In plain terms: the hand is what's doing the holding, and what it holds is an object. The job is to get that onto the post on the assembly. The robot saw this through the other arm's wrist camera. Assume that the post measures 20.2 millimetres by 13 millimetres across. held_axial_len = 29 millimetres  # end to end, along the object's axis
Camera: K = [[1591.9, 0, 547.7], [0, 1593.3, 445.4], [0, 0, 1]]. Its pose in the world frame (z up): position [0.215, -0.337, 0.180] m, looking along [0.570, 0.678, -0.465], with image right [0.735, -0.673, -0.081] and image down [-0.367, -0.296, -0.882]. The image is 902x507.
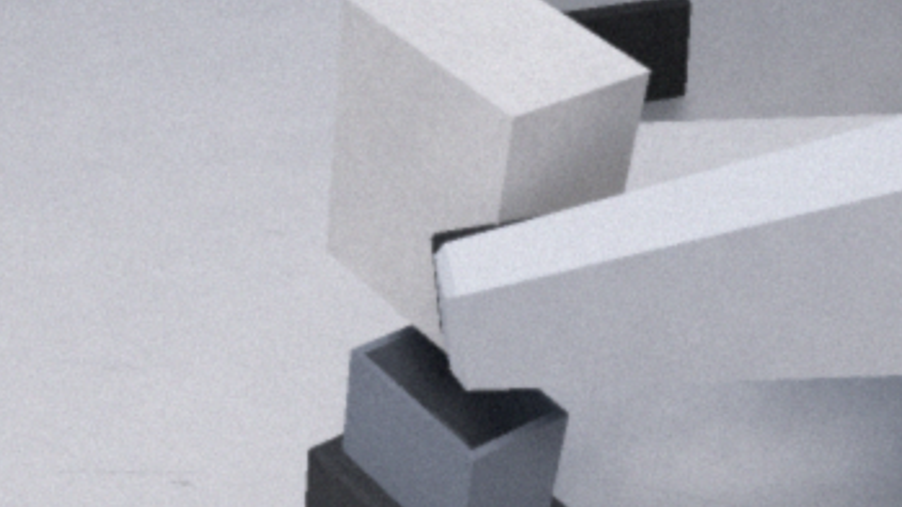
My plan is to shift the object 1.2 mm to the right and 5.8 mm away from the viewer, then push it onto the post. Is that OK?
Not yet. That move goes the wrong way. Shift the object 1.2 mm to the right and 5.8 mm toward the viewer. Then slide it straight on.

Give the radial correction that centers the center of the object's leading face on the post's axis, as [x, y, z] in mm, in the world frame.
[-3.2, -4.7, -1.6]

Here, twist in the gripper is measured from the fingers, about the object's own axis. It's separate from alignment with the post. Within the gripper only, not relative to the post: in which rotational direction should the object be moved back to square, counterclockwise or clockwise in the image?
Clockwise

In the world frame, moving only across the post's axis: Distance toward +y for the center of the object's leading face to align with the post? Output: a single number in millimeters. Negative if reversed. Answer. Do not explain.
-4.7

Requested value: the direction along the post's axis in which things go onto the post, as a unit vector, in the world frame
[0.00, 0.33, -0.94]

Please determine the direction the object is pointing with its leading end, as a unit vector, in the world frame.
[0.00, 0.33, -0.94]
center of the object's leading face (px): (460, 287)
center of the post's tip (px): (459, 381)
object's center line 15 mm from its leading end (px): (477, 164)
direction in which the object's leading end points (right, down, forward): [-0.15, 0.74, 0.66]
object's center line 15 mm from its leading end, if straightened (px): (477, 164)
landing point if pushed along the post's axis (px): (452, 345)
